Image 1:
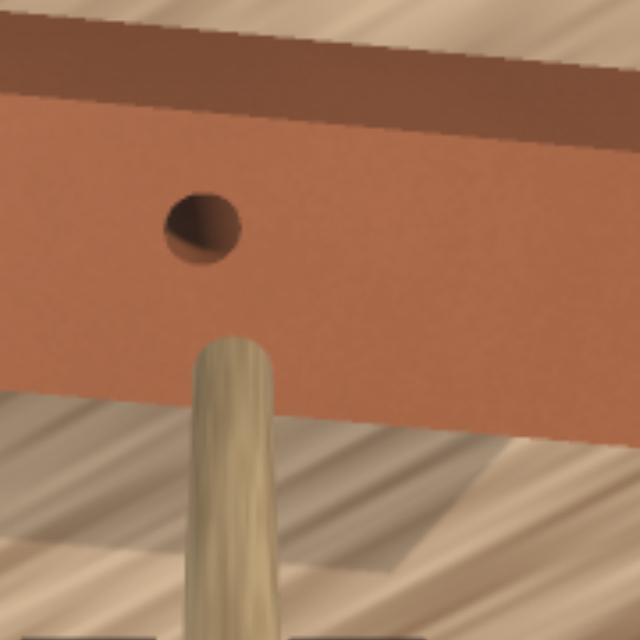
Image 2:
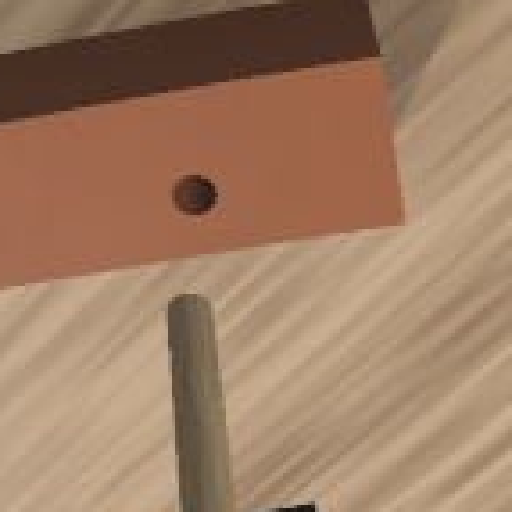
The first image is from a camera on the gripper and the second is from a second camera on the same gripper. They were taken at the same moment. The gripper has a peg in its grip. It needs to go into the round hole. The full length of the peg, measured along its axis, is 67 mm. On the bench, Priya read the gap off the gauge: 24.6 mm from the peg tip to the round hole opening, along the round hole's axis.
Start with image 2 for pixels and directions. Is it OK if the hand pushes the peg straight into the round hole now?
Not yet. Tilt the peg's rear end 4° left and 3° away from the camera, pivoting on its tip. Then slide it straight in.
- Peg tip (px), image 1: (232, 370)
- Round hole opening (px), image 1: (202, 229)
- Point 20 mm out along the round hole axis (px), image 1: (223, 340)
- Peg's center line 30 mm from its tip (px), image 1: (231, 629)
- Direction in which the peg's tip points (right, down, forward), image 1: [0.11, -0.50, 0.86]
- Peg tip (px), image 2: (189, 310)
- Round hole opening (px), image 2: (194, 195)
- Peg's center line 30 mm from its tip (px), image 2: (206, 485)
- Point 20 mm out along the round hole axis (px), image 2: (192, 286)
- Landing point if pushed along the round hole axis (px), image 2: (192, 196)
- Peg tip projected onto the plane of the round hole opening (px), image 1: (205, 229)
